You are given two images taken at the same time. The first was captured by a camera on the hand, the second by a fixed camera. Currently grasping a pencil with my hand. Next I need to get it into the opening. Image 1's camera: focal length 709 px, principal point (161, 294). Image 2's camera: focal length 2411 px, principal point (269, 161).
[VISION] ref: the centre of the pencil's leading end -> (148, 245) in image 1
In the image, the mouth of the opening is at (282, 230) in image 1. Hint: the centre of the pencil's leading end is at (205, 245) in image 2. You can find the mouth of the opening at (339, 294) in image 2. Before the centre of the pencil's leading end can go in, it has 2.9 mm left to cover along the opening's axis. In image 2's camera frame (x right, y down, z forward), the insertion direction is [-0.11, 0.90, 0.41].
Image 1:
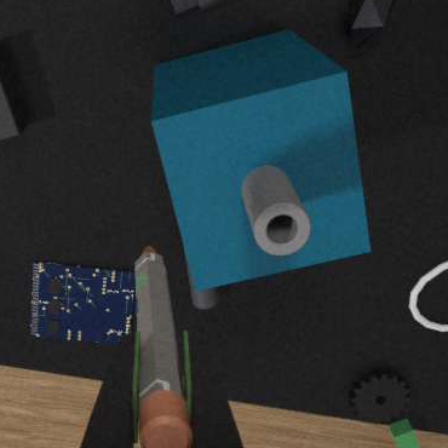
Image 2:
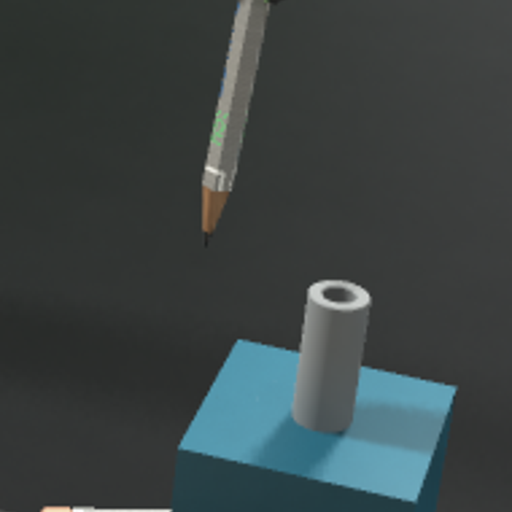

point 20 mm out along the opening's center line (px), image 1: (293, 255)
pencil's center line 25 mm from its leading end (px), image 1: (151, 273)
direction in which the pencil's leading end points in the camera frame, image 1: [-0.05, -0.38, 0.92]
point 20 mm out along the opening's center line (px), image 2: (348, 232)
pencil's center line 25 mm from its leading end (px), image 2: (221, 167)
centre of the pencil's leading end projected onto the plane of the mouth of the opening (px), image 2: (204, 254)
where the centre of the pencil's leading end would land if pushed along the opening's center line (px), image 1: (148, 241)
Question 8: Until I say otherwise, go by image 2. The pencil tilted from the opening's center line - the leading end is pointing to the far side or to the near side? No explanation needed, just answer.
near side
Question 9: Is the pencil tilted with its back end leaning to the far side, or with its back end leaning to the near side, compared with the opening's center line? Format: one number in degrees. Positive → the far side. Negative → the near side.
2.9
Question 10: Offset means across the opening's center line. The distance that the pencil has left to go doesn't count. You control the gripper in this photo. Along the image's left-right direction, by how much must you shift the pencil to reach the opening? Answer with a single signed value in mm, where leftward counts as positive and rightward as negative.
-40.4 mm
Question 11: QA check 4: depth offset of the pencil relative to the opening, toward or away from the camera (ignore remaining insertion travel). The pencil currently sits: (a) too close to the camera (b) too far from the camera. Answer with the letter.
b
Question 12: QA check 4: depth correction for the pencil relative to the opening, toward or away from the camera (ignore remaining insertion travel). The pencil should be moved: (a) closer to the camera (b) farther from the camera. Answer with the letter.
a
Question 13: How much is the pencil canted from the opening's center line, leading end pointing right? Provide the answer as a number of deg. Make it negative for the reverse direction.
-4.2
